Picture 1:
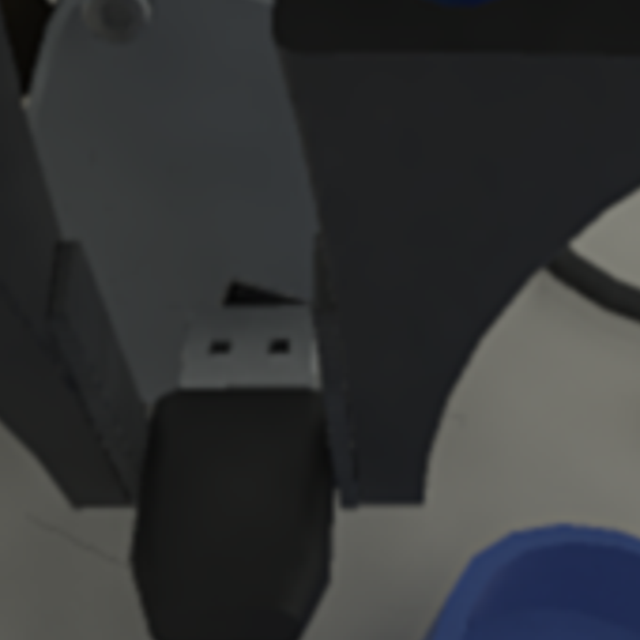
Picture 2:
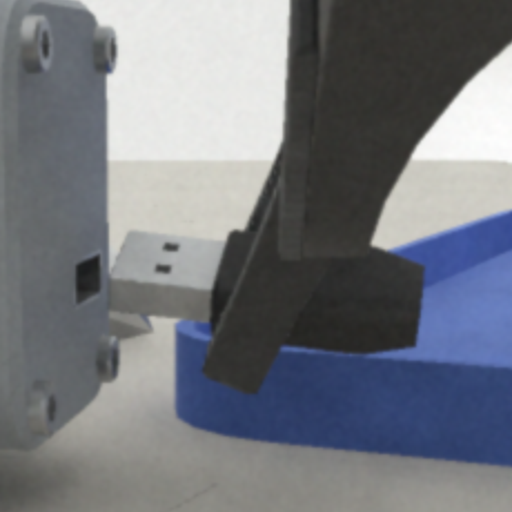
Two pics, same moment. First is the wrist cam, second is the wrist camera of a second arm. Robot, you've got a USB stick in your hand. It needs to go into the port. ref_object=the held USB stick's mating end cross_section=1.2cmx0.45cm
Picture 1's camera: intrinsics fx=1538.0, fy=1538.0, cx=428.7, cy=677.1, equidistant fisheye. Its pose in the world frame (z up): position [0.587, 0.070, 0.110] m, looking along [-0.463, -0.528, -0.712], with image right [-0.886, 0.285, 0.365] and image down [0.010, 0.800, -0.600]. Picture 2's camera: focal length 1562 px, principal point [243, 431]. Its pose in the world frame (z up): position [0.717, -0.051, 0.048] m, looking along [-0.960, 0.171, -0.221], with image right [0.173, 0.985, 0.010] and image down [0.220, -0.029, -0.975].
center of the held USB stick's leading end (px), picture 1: [256, 322]
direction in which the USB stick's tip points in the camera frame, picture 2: [-0.99, -0.13, 0.07]
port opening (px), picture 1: [285, 316]
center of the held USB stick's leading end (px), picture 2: [118, 269]
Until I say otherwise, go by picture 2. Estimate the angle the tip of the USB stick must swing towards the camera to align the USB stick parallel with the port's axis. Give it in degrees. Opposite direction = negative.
-3
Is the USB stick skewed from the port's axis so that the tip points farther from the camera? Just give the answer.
no
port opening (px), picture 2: [88, 278]
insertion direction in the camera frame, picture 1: [0.01, -0.76, 0.65]
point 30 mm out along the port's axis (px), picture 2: [340, 286]
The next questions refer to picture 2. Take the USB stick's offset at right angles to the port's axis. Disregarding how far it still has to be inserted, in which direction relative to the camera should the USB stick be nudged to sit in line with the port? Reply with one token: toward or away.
away
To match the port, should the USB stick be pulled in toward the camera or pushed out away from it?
Pushed out
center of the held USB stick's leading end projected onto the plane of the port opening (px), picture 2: [82, 268]
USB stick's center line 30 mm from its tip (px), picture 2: [375, 300]
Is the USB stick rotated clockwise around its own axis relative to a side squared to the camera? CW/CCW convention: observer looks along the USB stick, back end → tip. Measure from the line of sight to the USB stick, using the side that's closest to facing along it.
no
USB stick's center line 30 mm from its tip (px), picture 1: [229, 578]
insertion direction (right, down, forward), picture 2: [-0.99, -0.04, 0.14]
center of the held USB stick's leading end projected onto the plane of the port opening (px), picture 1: [261, 295]
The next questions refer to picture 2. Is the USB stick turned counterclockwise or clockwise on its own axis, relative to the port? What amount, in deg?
counterclockwise, 21°
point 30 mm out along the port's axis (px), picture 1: [256, 536]
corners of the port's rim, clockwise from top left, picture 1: [231, 279], [354, 316], [337, 353], [217, 317]
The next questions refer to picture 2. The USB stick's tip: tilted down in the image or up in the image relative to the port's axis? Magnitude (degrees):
up, 5°
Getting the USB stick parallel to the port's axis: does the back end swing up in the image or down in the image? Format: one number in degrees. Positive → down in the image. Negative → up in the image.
-5
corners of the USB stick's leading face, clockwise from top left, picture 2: [128, 228], [127, 262], [107, 311], [107, 277]
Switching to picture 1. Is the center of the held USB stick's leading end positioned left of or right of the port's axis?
left
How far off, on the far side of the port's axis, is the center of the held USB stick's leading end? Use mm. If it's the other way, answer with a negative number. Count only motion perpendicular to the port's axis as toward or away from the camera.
-2.1
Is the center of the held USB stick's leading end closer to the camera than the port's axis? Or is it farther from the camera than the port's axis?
closer
